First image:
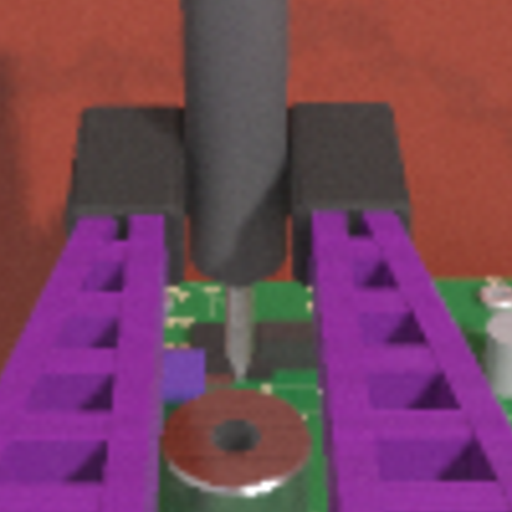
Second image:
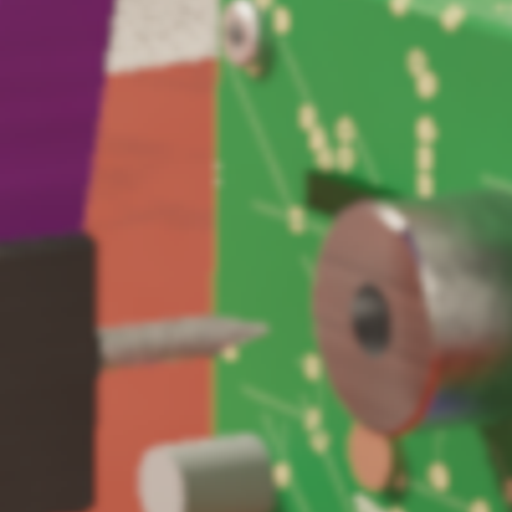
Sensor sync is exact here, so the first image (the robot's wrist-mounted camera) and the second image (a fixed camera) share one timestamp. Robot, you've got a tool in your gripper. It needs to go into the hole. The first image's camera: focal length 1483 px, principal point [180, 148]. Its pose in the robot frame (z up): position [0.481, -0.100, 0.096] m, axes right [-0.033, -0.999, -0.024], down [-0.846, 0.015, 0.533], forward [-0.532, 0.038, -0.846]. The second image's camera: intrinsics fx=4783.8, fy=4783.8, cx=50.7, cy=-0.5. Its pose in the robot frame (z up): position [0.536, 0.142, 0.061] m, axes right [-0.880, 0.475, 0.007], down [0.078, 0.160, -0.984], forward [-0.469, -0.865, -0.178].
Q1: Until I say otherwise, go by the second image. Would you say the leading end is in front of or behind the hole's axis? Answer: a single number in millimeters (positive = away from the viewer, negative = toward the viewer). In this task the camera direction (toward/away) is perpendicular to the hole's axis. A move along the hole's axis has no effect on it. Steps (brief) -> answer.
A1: The second image: leading end at [266, 329], hole at [371, 320]
The first image: leading end at [240, 379], hole at [235, 436]
Let g be the gap along the axis, d the offset away from the second image's camera, and s the offset downward in the second image
s ≈ -0.3 mm
In the second image it looks 6.4 mm out along the axis: 0.85 g + 0.52 d = 6.4
In the first image it looks 0.5 mm across the axis (right is positive): 0.96 d - 0.28 s = 0.5
Solving: g = 7.3 mm, d = 0.4 mm
Final answer: 0.4
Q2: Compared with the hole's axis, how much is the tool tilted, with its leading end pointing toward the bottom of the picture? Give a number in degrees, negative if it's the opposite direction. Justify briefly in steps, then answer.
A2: Leading end at [266, 329]
10 mm back along its center line: [122, 347]
If it were straight, that would be at [122, 347]
The difference has a component of 0.0 px toward the bottom of the picture
At about 16.73 px/mm, that's 0.0 / 16.73 = 0.0 mm
Its tail end leans asin(0.0 / 10) = 0° that way
Final answer: 0
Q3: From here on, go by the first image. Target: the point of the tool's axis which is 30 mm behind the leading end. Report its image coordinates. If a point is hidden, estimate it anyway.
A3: [235, 103]
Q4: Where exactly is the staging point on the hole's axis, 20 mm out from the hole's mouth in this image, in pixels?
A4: [232, 269]
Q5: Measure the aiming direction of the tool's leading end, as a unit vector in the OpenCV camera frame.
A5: [0.03, 0.85, 0.53]
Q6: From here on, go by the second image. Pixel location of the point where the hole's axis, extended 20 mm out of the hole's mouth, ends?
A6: [86, 357]
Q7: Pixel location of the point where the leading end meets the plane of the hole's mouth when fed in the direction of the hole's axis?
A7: [367, 316]
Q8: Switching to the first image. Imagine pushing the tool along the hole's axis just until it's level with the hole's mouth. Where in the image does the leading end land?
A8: [240, 437]
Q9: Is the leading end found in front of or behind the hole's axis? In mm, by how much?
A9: in front, 0.2 mm
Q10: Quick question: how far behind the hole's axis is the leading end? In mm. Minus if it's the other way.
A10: -0.2
